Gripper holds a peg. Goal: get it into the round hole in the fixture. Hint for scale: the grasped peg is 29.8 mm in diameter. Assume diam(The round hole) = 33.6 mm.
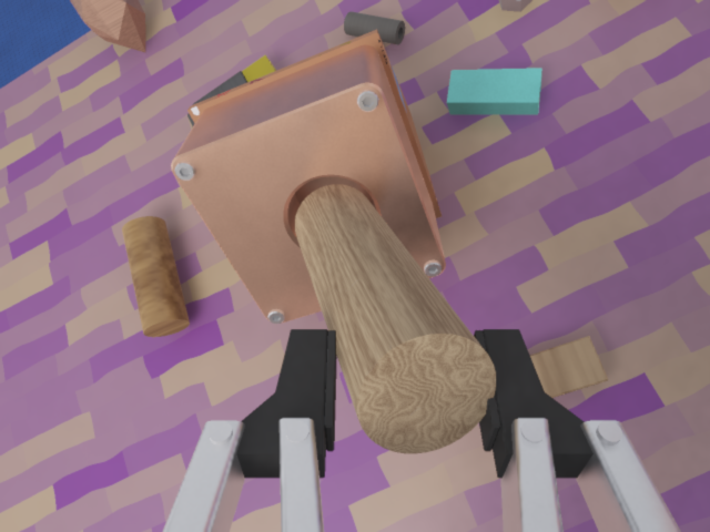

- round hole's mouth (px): (332, 218)
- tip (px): (335, 223)
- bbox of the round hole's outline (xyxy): [287, 178, 377, 255]
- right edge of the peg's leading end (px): (374, 223)
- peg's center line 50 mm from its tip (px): (367, 283)
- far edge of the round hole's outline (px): (330, 255)
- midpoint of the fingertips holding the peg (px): (403, 343)
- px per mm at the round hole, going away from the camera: 2.3
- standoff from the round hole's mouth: 4.4 mm
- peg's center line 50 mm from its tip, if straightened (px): (330, 312)
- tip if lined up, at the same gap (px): (331, 225)
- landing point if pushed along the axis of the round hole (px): (335, 217)

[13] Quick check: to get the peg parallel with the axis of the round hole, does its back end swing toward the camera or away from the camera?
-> away

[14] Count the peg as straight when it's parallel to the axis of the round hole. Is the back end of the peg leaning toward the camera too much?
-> Yes

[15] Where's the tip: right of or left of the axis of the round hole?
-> right

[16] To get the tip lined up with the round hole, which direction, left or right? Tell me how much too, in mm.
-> left, 1.3 mm

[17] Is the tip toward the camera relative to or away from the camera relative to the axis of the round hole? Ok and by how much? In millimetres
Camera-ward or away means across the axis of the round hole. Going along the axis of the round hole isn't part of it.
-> toward, 0.7 mm

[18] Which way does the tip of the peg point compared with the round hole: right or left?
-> Left
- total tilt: 16°
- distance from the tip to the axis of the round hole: 1.4 mm
